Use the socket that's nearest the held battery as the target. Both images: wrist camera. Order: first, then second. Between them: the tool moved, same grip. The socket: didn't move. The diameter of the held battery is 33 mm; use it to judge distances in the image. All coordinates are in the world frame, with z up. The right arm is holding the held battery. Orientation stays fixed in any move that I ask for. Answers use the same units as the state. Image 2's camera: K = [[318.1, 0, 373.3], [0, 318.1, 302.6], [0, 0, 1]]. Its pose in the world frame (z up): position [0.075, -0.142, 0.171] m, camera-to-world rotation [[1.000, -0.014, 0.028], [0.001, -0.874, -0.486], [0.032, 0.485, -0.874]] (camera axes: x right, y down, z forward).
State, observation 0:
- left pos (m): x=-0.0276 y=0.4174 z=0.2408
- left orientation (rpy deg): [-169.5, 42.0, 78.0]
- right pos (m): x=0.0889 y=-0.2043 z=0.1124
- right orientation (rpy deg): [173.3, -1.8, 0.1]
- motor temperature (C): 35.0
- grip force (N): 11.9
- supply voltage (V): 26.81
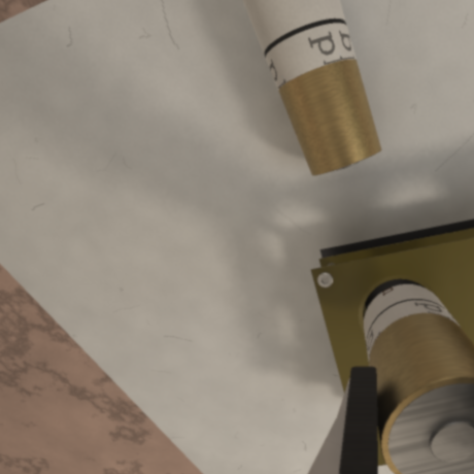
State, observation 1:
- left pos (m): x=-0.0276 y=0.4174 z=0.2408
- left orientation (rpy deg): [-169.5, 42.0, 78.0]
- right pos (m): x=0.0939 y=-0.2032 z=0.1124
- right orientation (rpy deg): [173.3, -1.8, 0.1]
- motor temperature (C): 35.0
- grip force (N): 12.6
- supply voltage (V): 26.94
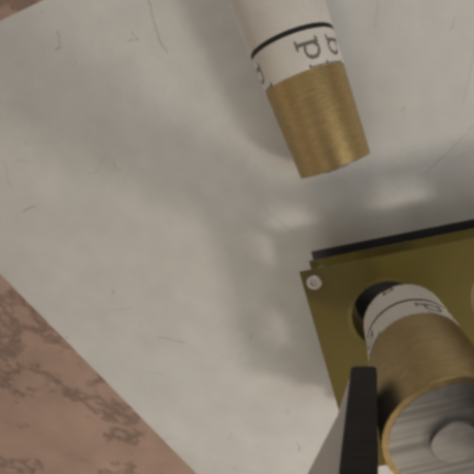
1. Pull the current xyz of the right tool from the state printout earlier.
x=0.0939 y=-0.2032 z=0.1124
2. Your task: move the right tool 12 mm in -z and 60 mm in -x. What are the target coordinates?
x=0.0339 y=-0.2032 z=0.1004
